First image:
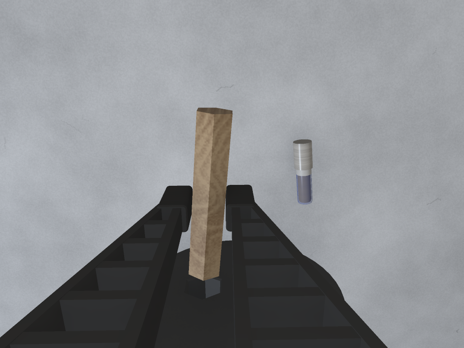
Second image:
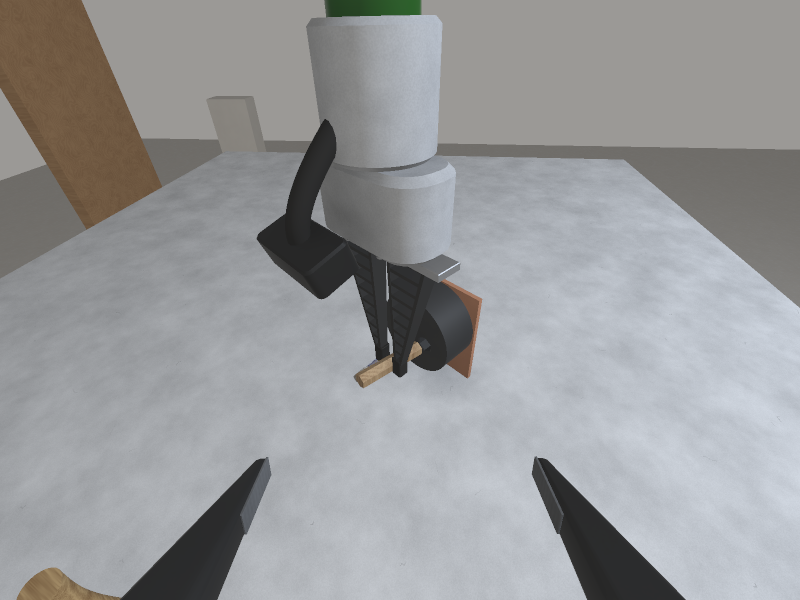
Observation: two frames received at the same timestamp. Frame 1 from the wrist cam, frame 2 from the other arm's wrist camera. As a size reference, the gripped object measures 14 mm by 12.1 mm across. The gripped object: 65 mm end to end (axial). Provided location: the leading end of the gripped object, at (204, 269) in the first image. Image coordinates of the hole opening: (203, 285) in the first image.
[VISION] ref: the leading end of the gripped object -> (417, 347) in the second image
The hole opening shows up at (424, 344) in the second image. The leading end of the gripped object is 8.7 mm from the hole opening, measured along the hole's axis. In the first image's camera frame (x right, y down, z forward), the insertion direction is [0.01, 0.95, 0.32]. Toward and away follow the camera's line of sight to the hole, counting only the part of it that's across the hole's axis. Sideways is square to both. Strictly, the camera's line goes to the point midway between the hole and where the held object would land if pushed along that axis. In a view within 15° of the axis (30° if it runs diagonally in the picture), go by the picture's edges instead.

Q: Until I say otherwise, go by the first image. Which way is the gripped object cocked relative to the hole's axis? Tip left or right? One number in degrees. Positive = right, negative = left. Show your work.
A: Tip at (204, 269)
50 mm back along its center line: (212, 152)
If it were straight, that would be at (199, 151)
The difference has a component of 12.5 px right
At about 2.78 px/mm, that's 12.5 / 2.78 = 4.5 mm
Its back end leans asin(4.5 / 50) = 5° that way, so its tip points left
=> -5
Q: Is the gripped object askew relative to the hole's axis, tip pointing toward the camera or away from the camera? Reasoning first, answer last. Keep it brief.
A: Tip at (204, 269)
50 mm back along its center line: (212, 152)
If it were straight, that would be at (199, 151)
The difference has a component of 1.0 px toward the camera
At about 0.72 px/mm, that's 1.0 / 0.72 = 1.4 mm
Its back end leans asin(1.4 / 50) = 2° that way, so its tip points away from the camera
=> Away
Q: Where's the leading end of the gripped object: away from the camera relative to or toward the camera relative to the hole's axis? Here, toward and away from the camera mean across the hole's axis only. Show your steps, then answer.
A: The first image: tip at (204, 269), hole at (203, 285)
The second image: tip at (417, 347), hole at (424, 344)
Let g be the gap along the axis, d the offset away from the first image's camera, and s the offset to the right in the first image
s ≈ 0.6 mm
In the first image it looks 6.1 mm out along the axis: 0.8 g + 0.59 d = 6.1
In the second image it looks -1.4 mm across the axis (down is positive): 0.63 d - 0.78 s = -1.4
Solving: g = 8.7 mm, d = -1.5 mm
=> Toward
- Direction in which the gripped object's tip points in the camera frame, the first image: [-0.08, 0.94, 0.34]
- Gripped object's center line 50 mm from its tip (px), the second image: (374, 372)
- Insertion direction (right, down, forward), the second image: [0.72, -0.43, 0.54]
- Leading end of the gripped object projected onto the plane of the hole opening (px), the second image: (423, 342)
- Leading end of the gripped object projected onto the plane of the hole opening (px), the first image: (205, 287)
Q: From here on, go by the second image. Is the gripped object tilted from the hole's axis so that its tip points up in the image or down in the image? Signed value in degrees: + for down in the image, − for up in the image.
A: +5
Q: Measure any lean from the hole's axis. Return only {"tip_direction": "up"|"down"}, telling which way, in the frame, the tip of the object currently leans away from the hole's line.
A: {"tip_direction": "down"}
